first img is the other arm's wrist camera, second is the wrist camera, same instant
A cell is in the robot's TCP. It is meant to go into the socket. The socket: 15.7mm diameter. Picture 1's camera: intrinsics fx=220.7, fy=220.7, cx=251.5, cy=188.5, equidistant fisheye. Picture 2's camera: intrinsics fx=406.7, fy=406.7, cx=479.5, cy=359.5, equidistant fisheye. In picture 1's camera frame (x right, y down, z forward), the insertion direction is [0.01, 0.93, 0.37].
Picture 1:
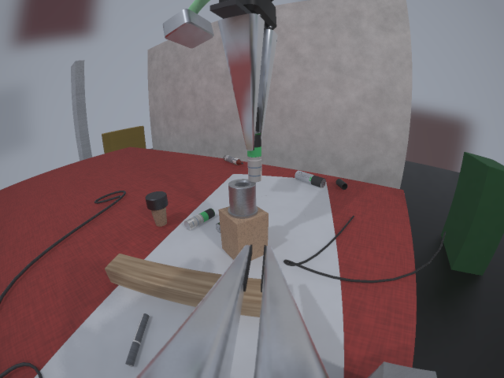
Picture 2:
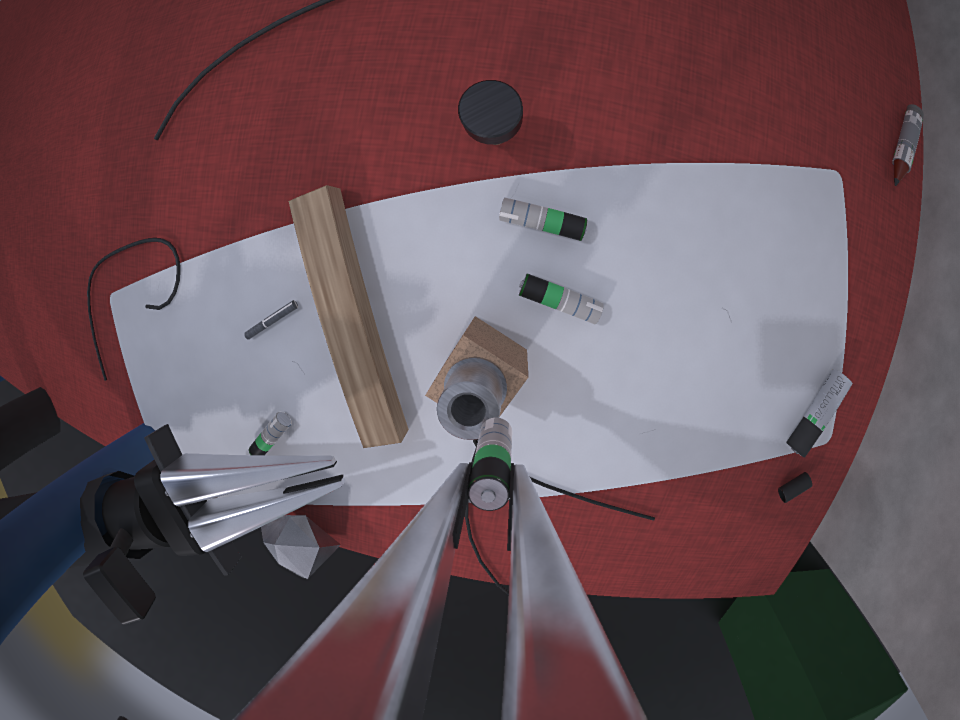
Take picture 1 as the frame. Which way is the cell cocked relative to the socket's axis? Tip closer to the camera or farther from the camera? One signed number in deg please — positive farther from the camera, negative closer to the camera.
-1
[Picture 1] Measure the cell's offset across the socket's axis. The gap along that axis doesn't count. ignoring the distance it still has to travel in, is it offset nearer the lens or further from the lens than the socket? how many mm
further from the lens, 8 mm
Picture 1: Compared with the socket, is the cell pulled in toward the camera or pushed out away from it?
Pushed out
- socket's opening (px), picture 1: (242, 183)
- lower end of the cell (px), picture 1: (255, 180)
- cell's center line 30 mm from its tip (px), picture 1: (254, 152)
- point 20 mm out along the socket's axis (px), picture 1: (241, 164)
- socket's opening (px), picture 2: (467, 412)
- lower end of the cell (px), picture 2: (496, 431)
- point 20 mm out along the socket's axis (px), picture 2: (461, 432)
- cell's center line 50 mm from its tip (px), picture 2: (488, 494)
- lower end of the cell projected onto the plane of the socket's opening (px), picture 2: (496, 431)
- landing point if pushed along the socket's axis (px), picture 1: (255, 180)
